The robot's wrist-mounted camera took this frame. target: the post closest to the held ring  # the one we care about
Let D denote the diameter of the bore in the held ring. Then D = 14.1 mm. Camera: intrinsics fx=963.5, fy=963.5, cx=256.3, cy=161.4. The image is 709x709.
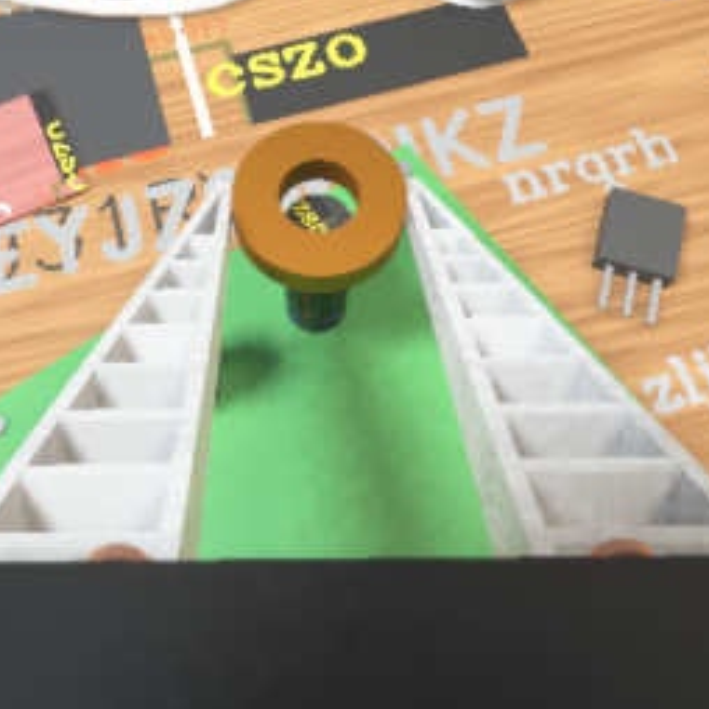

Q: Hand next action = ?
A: It's lined up and straight, so guide it straight on.

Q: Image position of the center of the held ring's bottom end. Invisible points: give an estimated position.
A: (318, 214)

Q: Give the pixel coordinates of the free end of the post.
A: (318, 225)

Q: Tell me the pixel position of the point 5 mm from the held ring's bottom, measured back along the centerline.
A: (318, 201)

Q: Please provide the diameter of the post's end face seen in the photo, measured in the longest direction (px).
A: 72

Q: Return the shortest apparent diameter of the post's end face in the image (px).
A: 64

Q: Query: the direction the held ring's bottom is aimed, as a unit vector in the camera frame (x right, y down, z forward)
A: [0.04, 0.51, 0.86]

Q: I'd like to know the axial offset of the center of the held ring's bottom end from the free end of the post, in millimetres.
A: 3.3

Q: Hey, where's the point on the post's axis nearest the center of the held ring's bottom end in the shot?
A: (318, 216)

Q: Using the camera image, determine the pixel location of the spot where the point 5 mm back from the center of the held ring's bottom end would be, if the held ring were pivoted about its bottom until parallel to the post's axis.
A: (318, 201)

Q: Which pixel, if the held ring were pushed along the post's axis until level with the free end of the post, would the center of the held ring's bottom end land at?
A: (318, 223)
